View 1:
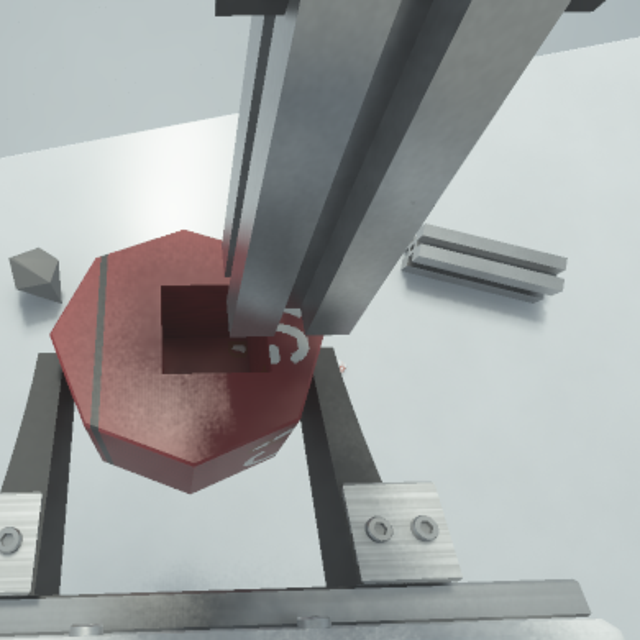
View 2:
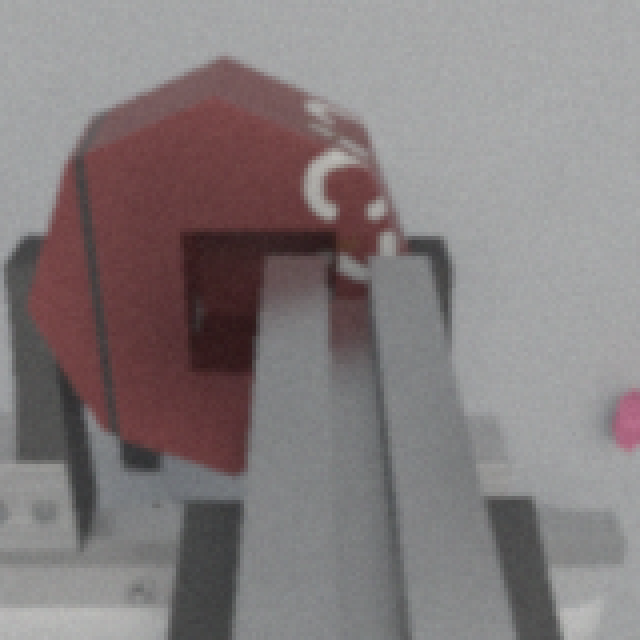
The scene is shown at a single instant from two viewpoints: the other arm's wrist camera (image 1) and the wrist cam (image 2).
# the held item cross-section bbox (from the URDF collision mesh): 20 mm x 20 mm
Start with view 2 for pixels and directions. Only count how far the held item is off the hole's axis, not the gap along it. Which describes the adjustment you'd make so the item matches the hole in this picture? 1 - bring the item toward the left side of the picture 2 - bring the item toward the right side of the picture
1
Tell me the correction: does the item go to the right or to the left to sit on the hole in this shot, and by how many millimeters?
To the left, 11.3 millimeters
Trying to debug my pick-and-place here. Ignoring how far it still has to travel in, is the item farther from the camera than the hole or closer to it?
Closer
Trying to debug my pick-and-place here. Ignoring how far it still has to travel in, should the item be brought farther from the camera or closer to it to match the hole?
Farther
